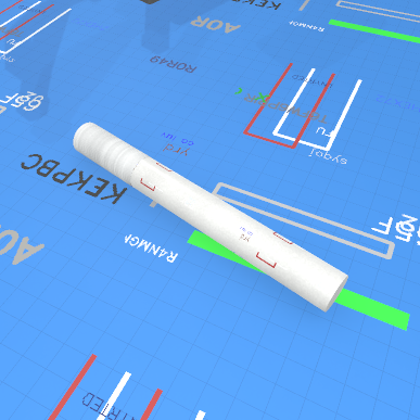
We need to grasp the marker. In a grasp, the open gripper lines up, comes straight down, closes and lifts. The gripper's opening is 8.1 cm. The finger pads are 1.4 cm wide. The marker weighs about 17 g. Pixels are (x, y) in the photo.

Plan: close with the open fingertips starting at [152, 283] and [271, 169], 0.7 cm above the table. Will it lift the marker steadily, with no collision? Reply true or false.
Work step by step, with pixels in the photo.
Way in: clear.
The fingers overlap it by 0.9 cm from their tips.
Width at the pads: 1.5 cm
Once gripped, the pads press on it head-on.
Weight: about 17 g
Center of mass: [191, 203], 1.5 cm horizontally from the middle of where it's gripped
The pads can hold that.
Answer: true
